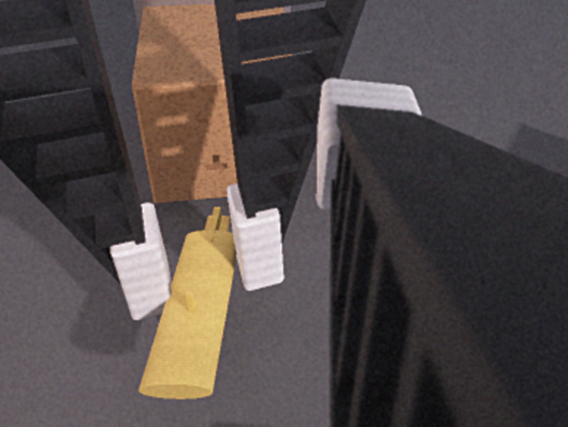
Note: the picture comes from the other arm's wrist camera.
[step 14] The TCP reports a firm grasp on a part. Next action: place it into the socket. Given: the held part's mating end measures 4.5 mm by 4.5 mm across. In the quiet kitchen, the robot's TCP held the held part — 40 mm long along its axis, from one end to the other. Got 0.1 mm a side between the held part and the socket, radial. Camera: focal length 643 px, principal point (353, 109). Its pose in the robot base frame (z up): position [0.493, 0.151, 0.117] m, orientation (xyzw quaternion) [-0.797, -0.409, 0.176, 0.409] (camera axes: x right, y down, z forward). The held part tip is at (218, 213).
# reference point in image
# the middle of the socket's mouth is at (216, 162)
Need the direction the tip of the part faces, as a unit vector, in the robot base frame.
[-0.79, 0.61, -0.01]

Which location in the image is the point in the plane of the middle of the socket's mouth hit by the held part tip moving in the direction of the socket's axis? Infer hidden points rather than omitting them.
(217, 159)

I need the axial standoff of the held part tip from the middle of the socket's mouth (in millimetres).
17.6

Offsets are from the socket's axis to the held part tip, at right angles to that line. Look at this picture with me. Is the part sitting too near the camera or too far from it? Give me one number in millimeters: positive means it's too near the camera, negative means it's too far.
+1.1 mm

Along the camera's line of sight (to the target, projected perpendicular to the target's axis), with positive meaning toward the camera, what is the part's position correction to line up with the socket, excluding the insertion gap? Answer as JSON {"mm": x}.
{"mm": -1.1}

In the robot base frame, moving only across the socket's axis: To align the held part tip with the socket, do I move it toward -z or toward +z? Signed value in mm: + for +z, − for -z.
-1.1

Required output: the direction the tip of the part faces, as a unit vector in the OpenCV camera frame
[0.01, -0.59, 0.80]

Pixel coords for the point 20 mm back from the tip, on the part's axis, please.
(199, 291)

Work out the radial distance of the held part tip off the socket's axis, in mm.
1.1
